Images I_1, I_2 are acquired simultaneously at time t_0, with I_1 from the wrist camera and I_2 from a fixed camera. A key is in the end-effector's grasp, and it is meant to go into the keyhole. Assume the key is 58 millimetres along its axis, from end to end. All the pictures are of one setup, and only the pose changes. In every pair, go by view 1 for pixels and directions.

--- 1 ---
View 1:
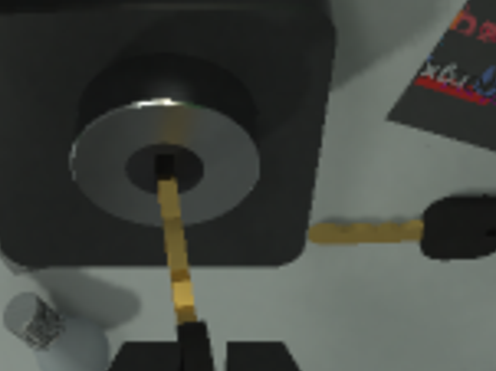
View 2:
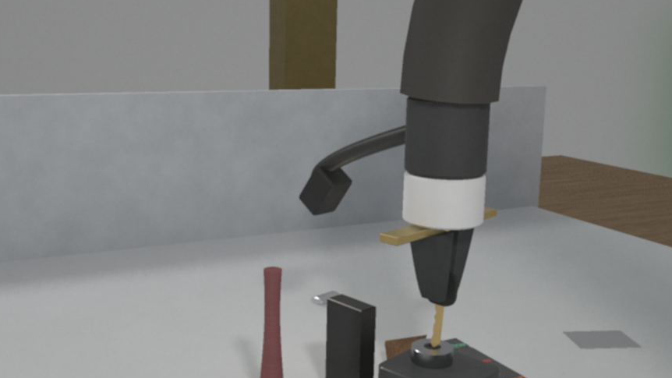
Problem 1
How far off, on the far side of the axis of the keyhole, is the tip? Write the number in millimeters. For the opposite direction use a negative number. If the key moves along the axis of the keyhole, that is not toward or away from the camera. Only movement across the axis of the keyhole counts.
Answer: 1.9
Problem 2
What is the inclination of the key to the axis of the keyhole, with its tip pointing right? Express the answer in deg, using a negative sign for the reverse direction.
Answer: -8
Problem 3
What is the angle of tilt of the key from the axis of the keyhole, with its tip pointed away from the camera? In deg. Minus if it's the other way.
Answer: 1
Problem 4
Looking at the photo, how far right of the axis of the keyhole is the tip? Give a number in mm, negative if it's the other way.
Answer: 0.2
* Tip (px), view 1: (166, 179)
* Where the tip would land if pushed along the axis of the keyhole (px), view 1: (166, 177)

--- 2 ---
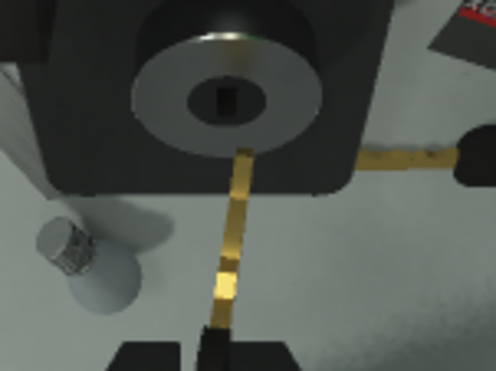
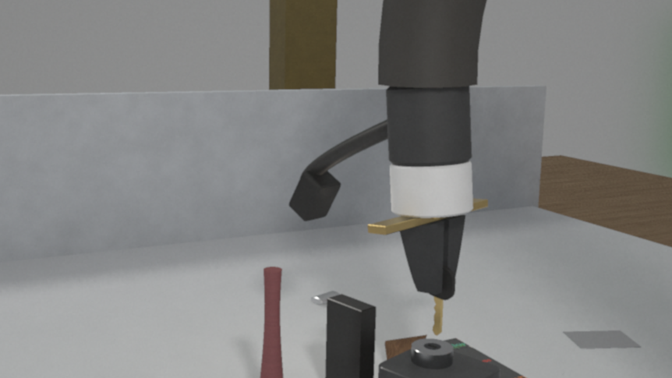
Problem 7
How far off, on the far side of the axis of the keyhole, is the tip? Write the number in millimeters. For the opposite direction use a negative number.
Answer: 1.6
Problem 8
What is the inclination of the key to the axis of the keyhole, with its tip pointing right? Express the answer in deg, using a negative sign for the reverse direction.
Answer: 9
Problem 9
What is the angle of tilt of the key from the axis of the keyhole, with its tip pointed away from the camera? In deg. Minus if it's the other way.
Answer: -5
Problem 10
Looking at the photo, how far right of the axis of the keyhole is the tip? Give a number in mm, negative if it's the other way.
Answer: 2.9
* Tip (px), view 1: (246, 151)
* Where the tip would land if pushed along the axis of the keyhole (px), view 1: (244, 107)
